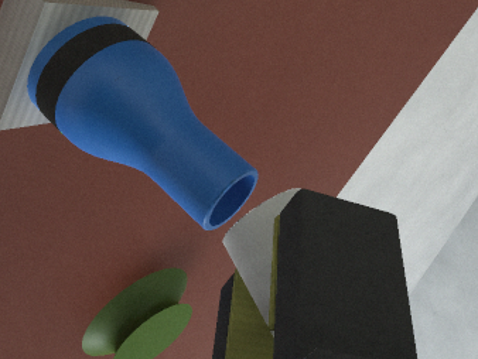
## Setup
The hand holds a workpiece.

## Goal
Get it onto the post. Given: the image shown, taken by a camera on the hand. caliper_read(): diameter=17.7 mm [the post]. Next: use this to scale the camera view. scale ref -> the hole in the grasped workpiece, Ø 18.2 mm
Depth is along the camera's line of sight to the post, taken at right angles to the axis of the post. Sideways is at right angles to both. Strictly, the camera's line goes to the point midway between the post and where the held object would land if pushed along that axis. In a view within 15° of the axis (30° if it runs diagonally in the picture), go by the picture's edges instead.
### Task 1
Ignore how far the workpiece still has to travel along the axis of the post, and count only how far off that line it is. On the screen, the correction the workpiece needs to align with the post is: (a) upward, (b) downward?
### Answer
(b) downward
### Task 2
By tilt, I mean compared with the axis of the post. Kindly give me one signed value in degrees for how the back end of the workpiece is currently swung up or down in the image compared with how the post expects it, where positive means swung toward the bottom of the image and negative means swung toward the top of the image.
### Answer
+17°
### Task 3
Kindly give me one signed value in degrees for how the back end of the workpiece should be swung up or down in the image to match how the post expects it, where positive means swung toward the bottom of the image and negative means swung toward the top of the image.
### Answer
-17°
